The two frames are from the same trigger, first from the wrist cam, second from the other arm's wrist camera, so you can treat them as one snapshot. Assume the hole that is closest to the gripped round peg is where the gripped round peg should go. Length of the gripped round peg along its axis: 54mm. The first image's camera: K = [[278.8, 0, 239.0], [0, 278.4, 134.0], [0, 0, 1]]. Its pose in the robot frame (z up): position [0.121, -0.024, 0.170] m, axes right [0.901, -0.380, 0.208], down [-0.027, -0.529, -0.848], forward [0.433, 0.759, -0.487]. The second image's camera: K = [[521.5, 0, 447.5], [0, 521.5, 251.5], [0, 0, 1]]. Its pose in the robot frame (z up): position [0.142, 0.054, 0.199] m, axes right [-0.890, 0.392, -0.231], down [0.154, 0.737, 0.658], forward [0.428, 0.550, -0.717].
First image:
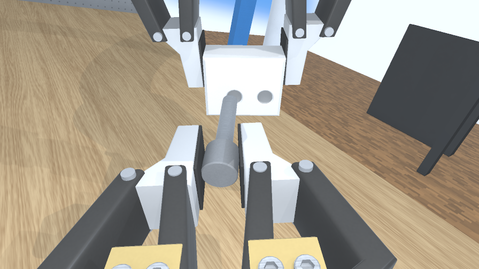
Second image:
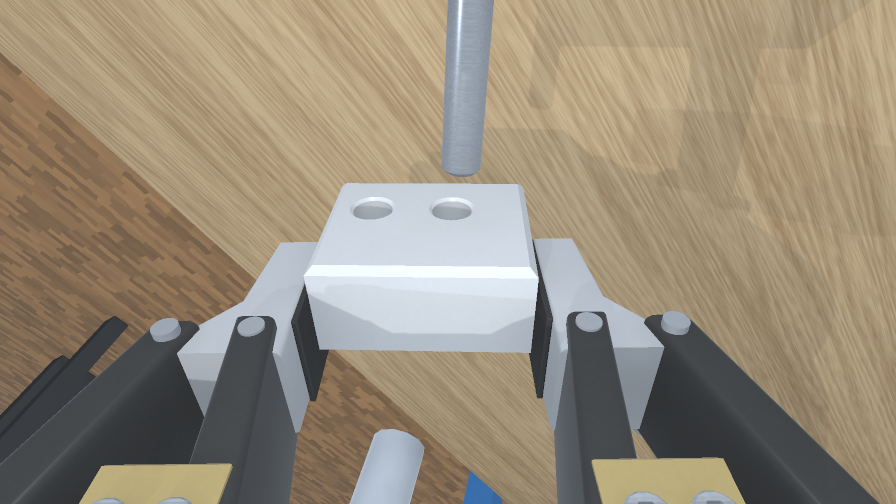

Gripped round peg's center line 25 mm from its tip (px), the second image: [468, 41]
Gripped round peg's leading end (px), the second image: [460, 171]
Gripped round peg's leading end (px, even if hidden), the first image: [230, 100]
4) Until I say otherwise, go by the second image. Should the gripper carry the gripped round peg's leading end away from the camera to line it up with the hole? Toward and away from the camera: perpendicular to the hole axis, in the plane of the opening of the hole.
Yes
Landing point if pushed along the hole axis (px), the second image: [460, 219]
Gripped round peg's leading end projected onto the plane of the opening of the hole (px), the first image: [230, 89]
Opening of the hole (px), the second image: [451, 208]
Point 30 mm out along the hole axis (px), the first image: [233, 127]
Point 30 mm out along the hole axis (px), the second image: [450, 73]
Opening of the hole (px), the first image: [234, 97]
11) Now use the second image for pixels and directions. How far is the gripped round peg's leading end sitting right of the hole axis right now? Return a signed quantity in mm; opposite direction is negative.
2
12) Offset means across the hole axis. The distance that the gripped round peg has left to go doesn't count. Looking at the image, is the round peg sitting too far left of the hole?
No
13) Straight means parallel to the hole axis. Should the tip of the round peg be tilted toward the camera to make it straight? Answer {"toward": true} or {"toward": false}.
{"toward": false}
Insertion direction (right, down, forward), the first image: [0.00, -0.61, 0.80]
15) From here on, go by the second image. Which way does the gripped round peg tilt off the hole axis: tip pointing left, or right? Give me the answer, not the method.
Left
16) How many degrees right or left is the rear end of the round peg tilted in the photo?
3° right.
